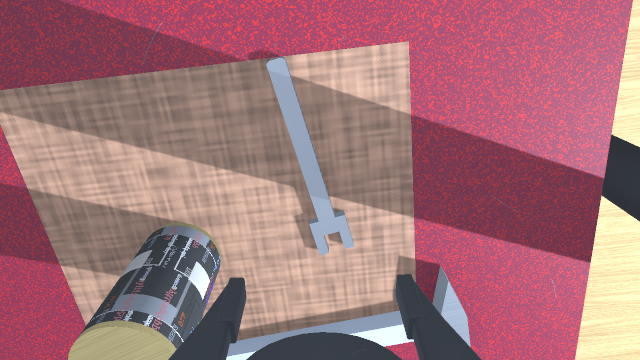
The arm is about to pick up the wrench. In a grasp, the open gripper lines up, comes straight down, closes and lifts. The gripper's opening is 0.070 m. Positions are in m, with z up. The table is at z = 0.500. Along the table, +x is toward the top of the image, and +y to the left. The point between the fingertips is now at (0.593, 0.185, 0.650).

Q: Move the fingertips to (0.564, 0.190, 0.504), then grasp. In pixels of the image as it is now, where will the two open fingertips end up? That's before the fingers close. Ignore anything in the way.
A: (269, 203) and (355, 201)

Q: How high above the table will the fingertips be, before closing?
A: 0.004 m

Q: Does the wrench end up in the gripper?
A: Yes

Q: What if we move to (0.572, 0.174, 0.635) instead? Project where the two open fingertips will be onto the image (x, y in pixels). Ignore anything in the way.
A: (273, 302) and (408, 300)

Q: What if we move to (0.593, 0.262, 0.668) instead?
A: (58, 315) and (223, 311)

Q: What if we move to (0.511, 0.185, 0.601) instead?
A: (266, 342) and (373, 340)

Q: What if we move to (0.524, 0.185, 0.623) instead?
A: (260, 355) and (379, 352)
